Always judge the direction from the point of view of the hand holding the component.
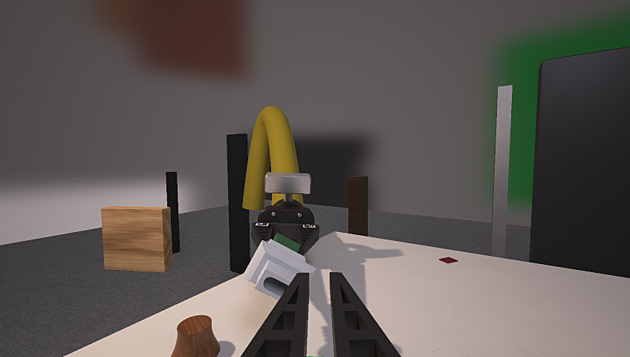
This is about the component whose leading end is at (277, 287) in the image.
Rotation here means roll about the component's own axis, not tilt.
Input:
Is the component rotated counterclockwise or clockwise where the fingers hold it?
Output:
counterclockwise
